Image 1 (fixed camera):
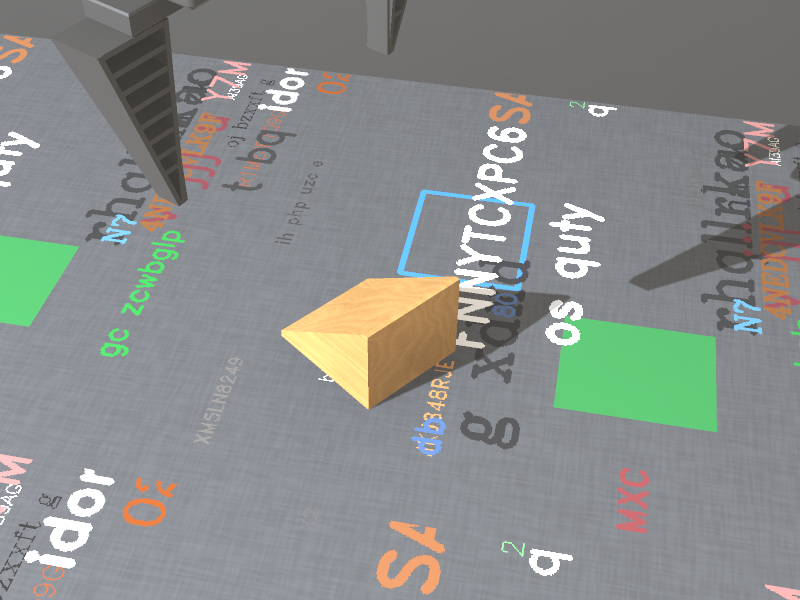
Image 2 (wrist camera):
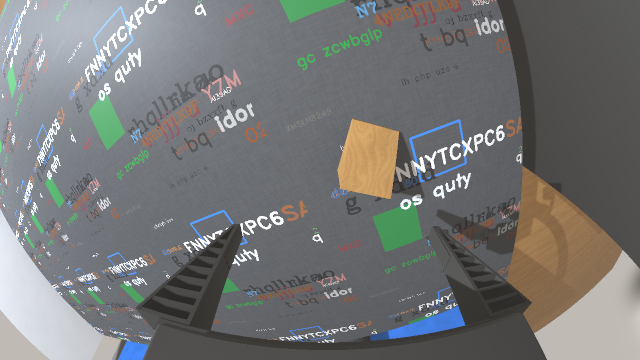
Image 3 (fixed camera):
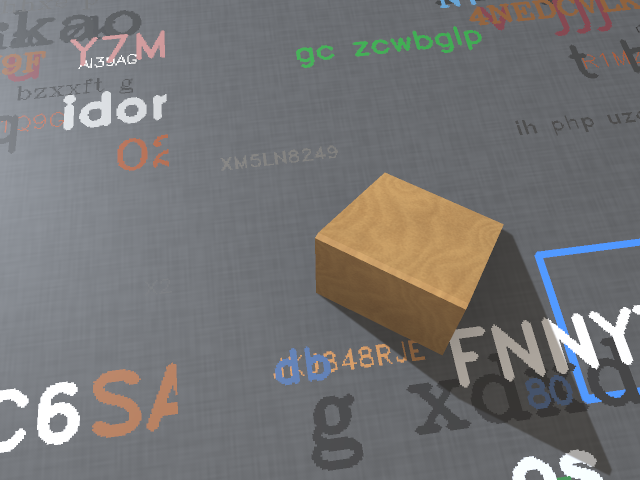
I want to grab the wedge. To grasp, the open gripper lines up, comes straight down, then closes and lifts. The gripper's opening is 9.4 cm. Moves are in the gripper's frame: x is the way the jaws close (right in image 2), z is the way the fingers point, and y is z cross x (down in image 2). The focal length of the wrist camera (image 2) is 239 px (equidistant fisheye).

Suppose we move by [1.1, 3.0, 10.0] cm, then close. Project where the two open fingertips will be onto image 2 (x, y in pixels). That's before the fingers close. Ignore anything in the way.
[289, 187] and [392, 189]

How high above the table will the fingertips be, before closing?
2.7 cm

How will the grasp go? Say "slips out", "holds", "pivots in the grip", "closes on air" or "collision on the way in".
slips out

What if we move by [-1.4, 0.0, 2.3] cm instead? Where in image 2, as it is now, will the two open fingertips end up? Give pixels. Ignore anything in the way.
[229, 204] and [393, 208]

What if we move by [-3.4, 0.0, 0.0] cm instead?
[183, 225] and [366, 234]
